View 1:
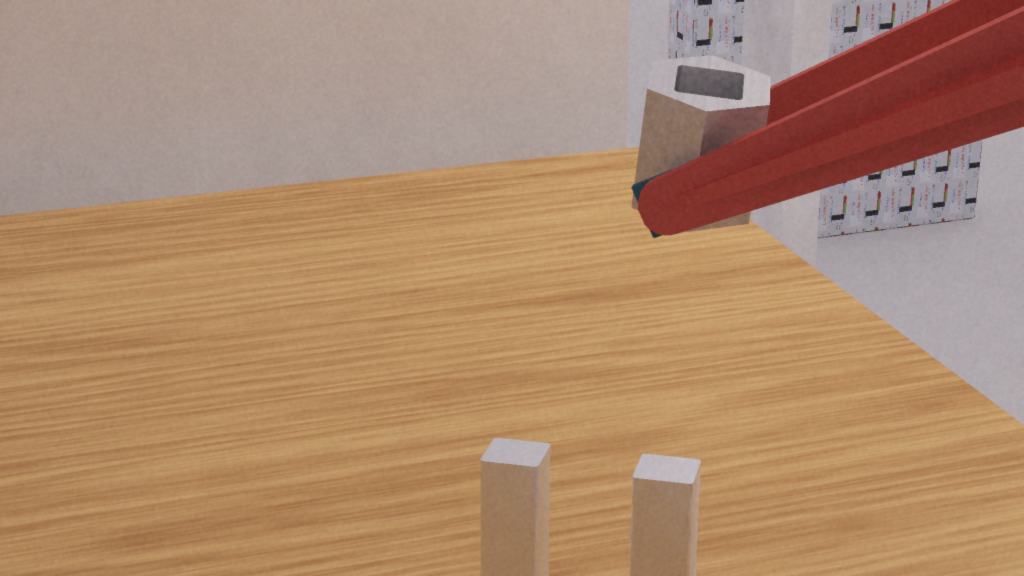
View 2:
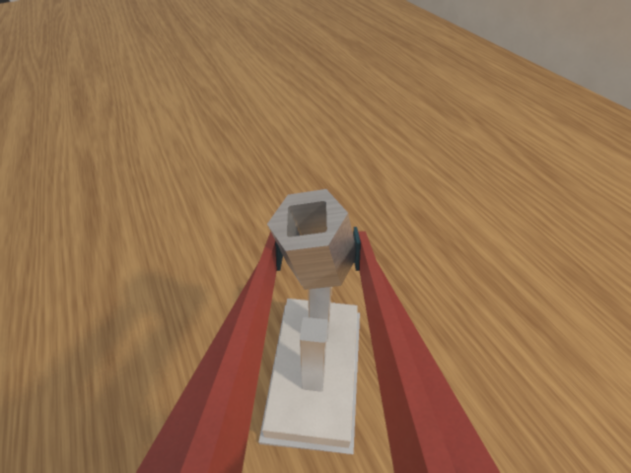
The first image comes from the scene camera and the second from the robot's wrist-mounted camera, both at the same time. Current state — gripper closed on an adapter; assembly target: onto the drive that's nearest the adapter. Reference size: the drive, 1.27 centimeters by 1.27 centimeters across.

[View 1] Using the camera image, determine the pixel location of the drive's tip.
[667, 468]
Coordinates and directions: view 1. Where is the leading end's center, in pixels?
[691, 201]
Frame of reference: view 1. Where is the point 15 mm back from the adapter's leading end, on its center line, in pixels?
[701, 133]
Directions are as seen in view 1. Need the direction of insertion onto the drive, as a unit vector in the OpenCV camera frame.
[-0.01, 0.95, 0.32]
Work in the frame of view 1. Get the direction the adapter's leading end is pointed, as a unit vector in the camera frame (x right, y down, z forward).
[-0.08, 0.85, 0.52]
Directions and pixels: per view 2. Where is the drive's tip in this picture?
[313, 329]
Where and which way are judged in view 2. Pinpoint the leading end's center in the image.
[322, 260]
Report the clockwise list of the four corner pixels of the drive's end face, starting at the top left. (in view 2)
[302, 317], [328, 319], [325, 342], [299, 340]
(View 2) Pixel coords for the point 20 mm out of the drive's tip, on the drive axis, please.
[314, 307]
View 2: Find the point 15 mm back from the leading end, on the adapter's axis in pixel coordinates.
[313, 238]
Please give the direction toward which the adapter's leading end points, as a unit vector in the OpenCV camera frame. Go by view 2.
[0.20, 0.57, 0.80]
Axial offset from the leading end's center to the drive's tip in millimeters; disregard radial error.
57.5 mm
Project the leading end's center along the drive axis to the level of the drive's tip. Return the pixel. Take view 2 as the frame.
[319, 334]
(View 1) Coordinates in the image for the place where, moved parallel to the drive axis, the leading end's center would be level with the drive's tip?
[680, 463]
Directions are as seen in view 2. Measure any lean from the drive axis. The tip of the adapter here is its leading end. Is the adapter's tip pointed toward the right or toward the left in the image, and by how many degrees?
Toward the right, 12°
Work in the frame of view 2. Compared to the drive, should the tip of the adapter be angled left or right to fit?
Left.
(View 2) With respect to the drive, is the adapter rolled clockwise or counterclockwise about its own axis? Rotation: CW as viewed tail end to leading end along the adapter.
counterclockwise
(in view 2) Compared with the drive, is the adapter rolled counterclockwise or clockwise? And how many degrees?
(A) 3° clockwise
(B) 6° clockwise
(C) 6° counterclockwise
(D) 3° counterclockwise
C
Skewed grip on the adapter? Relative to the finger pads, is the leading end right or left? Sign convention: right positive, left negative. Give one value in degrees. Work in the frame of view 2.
+12
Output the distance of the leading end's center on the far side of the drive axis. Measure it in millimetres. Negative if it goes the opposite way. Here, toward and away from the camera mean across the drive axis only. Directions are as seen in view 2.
-2.6
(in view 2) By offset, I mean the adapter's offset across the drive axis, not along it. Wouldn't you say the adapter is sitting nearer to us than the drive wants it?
Yes
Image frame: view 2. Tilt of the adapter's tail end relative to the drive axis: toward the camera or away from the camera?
toward
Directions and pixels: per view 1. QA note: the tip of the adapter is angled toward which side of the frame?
Left
